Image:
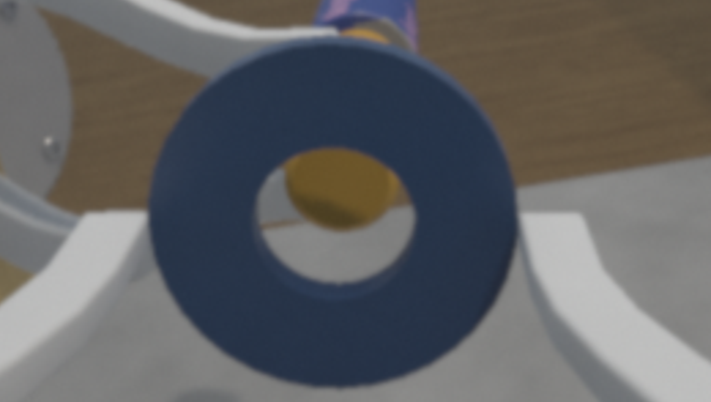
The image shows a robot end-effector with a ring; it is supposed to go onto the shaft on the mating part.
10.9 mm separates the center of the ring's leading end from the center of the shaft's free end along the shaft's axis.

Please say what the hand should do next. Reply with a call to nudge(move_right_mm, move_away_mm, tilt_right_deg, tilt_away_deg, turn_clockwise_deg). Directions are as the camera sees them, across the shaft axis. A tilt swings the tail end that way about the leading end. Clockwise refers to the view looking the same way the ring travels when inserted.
nudge(0.0, 0.0, 0, 0, 0)
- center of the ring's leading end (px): (336, 210)
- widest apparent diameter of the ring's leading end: 358 px
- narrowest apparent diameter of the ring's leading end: 332 px
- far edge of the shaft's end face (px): (334, 226)
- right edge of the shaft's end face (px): (388, 189)
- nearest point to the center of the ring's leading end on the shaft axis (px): (336, 210)
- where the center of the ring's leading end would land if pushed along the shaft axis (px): (341, 181)
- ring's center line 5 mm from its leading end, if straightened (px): (334, 225)
